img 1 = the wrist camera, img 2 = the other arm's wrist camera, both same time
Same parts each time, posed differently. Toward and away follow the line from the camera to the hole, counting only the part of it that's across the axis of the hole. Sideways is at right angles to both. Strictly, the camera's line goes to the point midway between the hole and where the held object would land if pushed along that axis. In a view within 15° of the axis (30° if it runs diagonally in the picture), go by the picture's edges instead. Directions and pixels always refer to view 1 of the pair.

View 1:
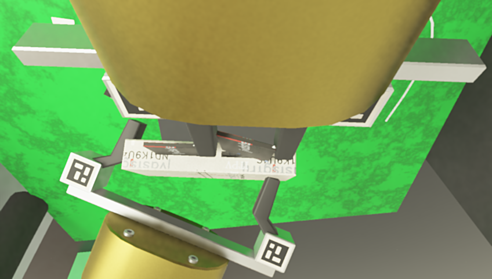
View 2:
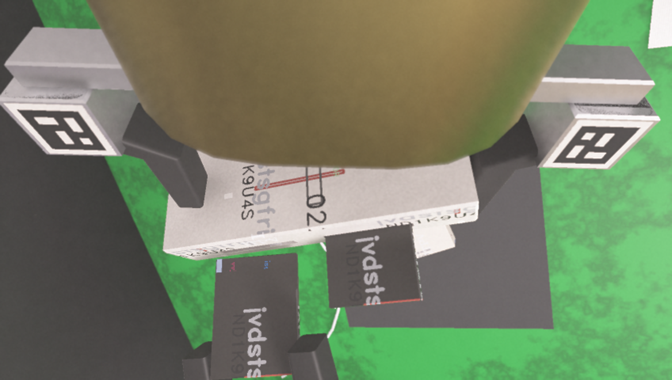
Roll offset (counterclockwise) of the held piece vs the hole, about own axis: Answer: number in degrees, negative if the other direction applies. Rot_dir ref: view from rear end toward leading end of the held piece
-12.9
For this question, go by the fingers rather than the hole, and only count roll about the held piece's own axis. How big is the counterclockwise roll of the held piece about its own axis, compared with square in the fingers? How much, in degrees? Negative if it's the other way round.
-12.9
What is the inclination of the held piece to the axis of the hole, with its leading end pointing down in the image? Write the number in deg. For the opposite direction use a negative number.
0.0

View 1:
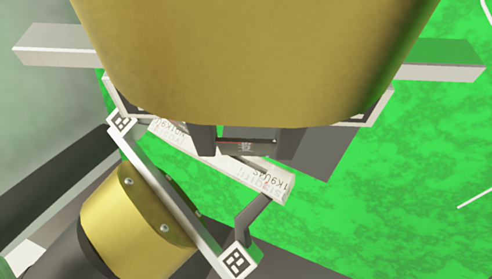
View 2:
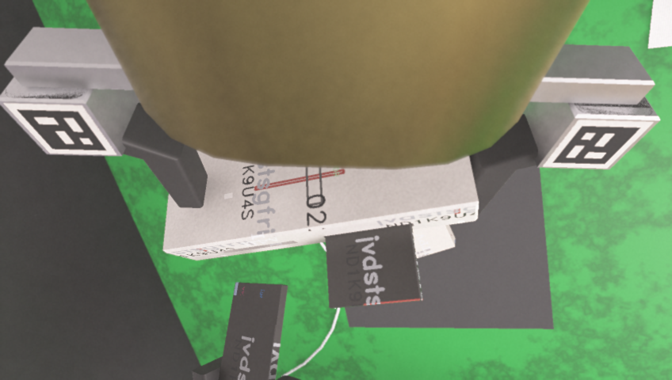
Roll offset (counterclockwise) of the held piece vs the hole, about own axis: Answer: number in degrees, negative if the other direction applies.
26.3
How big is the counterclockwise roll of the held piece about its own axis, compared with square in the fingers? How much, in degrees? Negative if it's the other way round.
0.0
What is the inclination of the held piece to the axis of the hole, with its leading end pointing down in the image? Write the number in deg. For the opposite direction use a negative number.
-4.3

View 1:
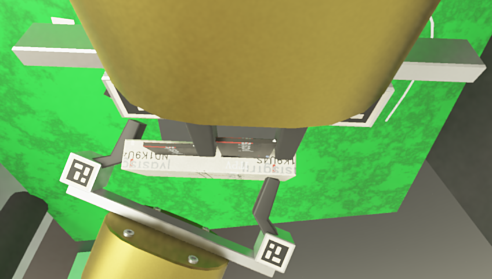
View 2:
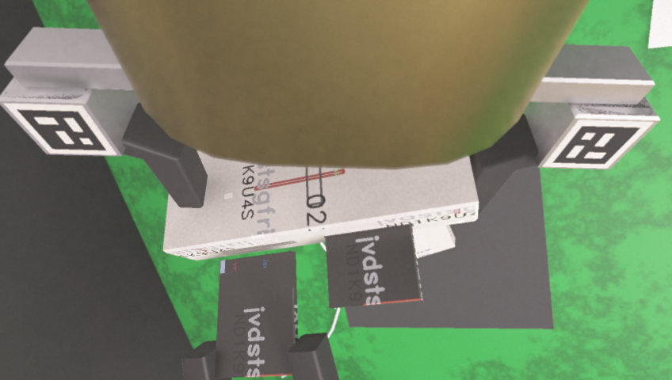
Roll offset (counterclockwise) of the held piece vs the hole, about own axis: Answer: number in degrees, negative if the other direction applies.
0.0
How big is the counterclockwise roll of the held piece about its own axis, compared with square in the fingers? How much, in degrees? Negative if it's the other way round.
0.0
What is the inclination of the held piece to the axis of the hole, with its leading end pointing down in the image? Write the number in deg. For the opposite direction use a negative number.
0.0

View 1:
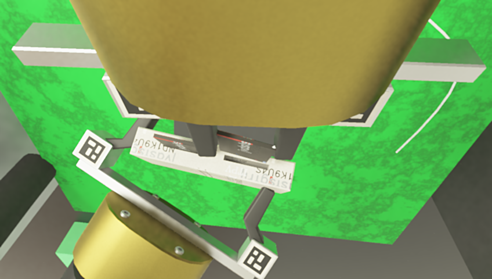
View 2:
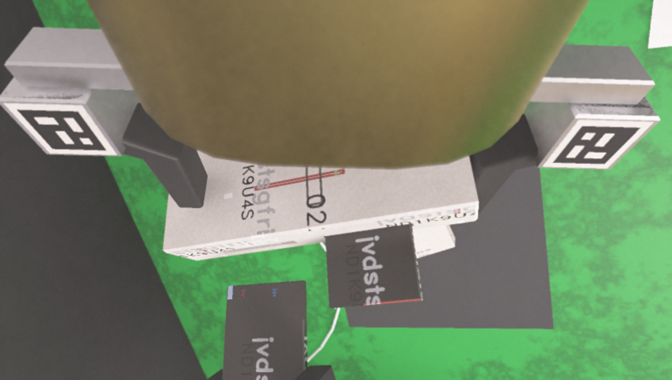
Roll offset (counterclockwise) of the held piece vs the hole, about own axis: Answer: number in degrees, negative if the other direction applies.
-2.5
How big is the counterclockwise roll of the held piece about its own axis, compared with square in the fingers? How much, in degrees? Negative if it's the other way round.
-13.3
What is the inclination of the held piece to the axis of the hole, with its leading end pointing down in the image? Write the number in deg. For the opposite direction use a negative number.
0.7

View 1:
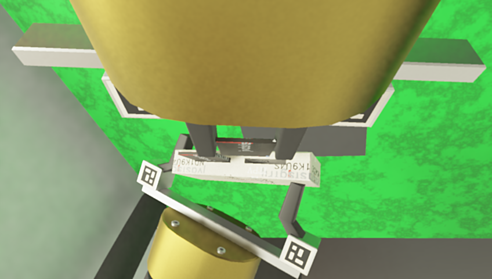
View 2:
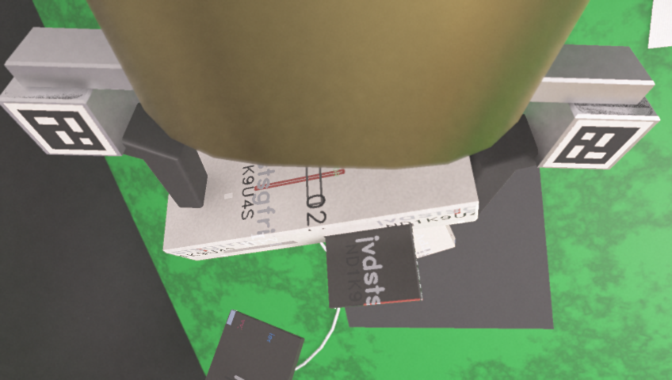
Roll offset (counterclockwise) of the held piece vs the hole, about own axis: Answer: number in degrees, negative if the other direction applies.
3.2
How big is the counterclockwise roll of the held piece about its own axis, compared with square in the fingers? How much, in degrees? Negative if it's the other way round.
0.0
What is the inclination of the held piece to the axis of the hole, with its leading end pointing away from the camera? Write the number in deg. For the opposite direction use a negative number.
20.4

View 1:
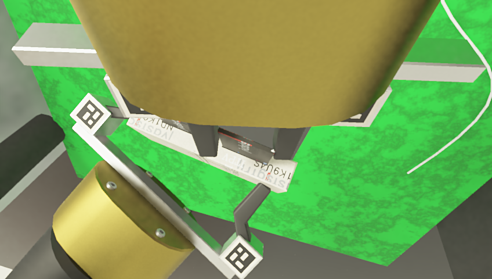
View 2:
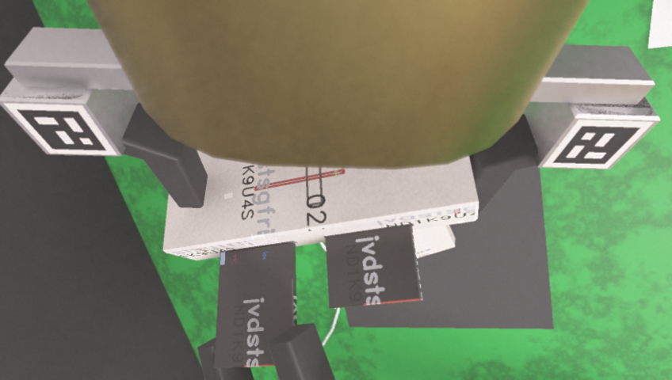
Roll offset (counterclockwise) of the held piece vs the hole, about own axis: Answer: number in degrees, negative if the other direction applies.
0.0
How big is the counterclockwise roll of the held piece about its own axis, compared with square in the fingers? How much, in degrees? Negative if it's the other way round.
-20.4
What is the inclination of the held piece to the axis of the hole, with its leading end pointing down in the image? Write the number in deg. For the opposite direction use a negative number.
-0.2
